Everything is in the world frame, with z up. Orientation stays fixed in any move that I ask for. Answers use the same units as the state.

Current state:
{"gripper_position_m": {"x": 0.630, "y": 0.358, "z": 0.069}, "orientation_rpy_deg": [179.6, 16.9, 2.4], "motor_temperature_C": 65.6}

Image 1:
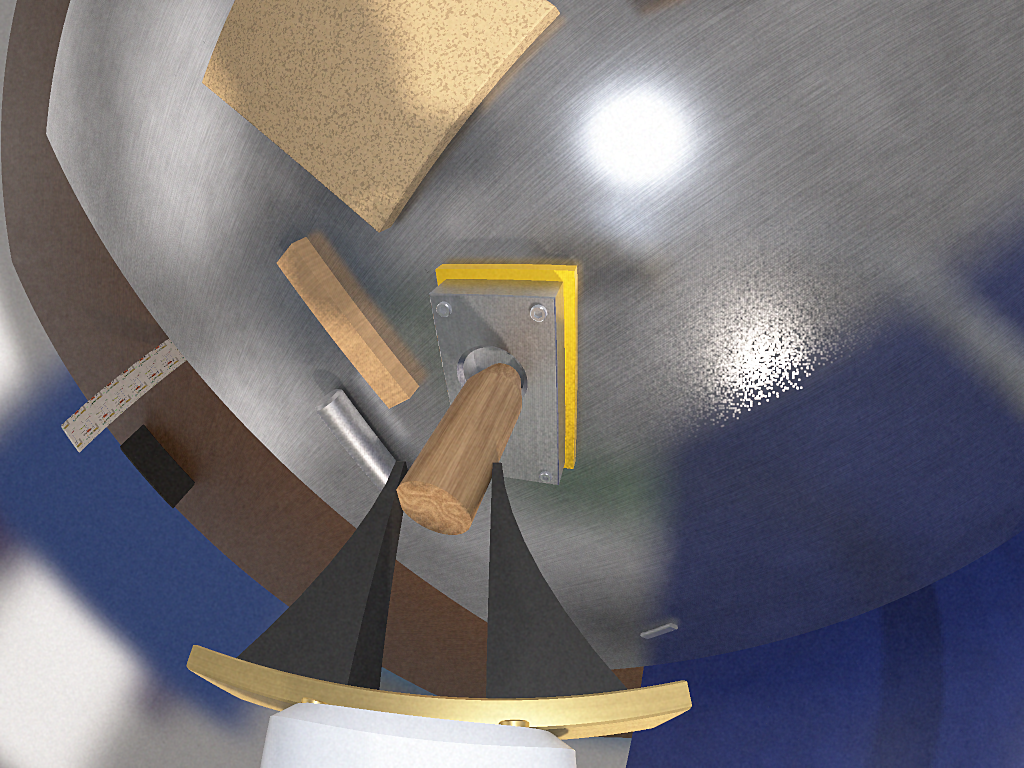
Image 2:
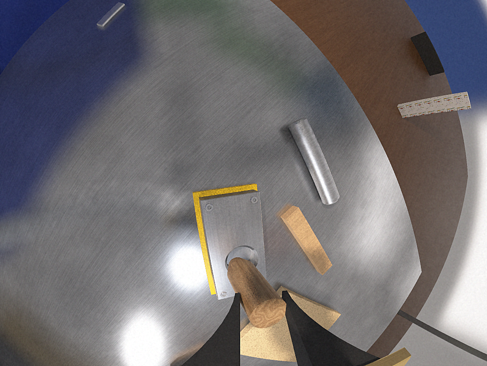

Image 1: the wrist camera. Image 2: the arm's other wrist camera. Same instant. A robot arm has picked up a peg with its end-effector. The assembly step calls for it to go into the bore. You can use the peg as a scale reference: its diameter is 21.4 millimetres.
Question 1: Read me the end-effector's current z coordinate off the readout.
0.069
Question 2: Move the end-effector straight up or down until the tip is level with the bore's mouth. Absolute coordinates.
{"x": 0.630, "y": 0.358, "z": 0.068}
